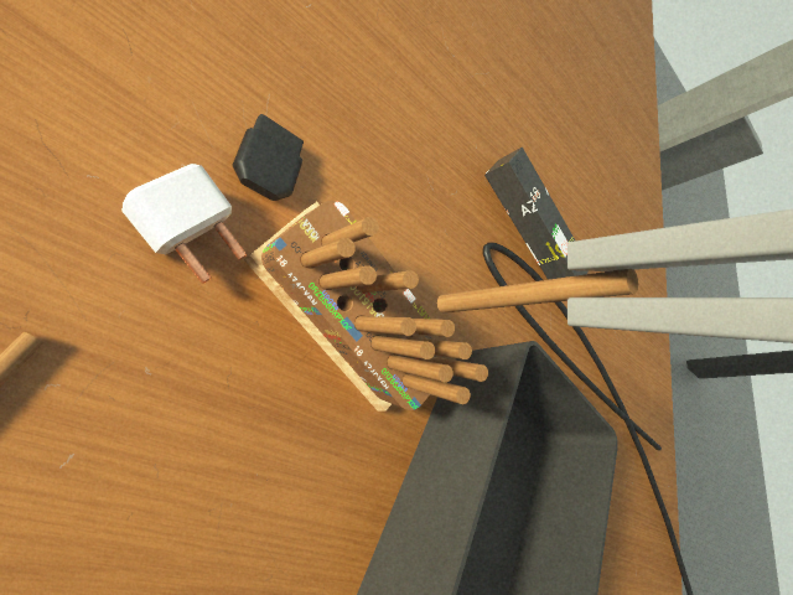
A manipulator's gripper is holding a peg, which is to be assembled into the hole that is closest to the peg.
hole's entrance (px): [380, 305]
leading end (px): [443, 303]
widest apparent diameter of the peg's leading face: 18 px
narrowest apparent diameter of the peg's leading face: 13 px
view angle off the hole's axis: 26°
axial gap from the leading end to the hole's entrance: 4.6 cm
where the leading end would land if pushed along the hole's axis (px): [385, 305]
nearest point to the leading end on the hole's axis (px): [437, 304]
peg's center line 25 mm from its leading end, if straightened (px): [489, 302]

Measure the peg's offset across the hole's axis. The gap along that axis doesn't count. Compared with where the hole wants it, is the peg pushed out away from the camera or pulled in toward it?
Pushed out

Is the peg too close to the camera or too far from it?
Too far

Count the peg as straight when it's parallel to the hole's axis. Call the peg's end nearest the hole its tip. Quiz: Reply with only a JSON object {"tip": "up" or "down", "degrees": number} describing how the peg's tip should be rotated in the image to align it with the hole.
{"tip": "up", "degrees": 4}

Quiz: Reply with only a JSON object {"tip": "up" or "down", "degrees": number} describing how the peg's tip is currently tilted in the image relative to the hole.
{"tip": "down", "degrees": 4}

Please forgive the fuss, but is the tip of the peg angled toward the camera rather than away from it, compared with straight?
Yes
